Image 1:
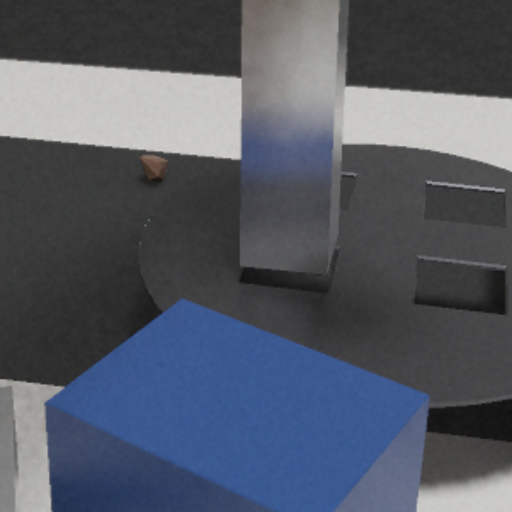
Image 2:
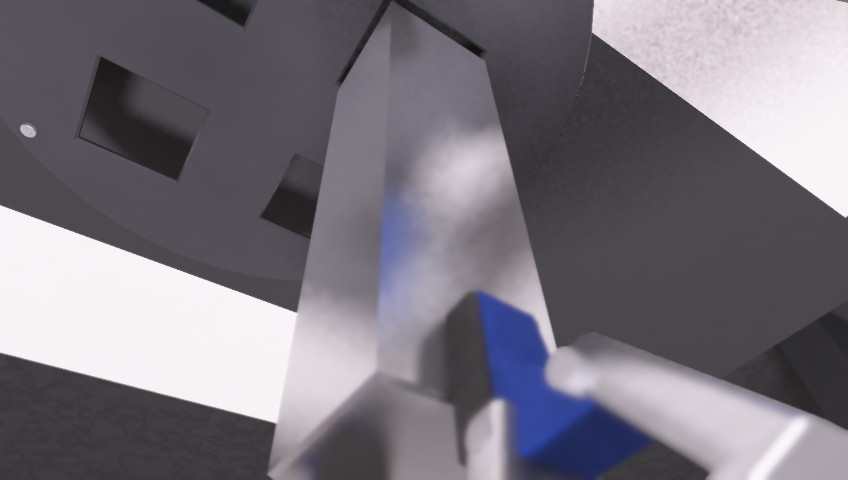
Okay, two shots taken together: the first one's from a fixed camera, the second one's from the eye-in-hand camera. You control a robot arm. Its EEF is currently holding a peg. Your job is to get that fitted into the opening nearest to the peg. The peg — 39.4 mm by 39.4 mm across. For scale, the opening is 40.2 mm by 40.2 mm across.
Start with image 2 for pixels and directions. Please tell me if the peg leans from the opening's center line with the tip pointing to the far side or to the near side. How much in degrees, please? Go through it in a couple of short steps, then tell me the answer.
Tip at [410, 75]
50 mm back along its center line: [411, 150]
If it were straight, that would be at [412, 143]
The difference has a component of 7.1 px to the far side
At about 2.88 px/mm, that's 7.1 / 2.88 = 2.5 mm
Its back end leans asin(2.5 / 50) = 3° that way, so its tip points to the near side
=> Near side, 3 degrees
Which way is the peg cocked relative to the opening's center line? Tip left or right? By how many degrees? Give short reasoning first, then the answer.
Tip at [410, 75]
50 mm back along its center line: [411, 150]
If it were straight, that would be at [412, 143]
The difference has a component of 0.9 px left
At about 3.31 px/mm, that's 0.9 / 3.31 = 0.3 mm
Its back end leans asin(0.3 / 50) = 0° that way
=> 0 degrees
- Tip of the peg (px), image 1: [290, 251]
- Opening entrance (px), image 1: [289, 263]
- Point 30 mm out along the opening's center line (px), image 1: [292, 206]
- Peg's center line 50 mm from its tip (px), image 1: [293, 151]
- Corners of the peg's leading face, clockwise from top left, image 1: [257, 229], [335, 237], [325, 275], [242, 267]
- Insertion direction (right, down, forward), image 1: [-0.04, 0.90, 0.43]
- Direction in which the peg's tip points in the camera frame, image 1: [-0.03, 0.92, 0.39]
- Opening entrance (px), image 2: [410, 67]
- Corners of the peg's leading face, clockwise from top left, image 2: [393, 3], [480, 60], [424, 134], [341, 89]
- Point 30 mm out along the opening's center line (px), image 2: [411, 103]
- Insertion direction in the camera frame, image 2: [-0.03, -0.65, 0.76]
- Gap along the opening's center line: 6.3 mm
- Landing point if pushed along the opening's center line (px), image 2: [409, 68]
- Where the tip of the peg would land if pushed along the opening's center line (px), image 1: [289, 263]
